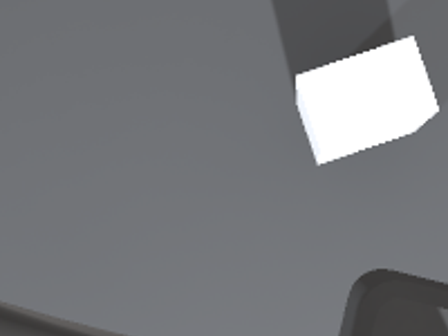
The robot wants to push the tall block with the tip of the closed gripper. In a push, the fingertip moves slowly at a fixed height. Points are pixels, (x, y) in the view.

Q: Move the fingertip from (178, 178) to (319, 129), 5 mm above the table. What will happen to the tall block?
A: It slides along with almost no turn.
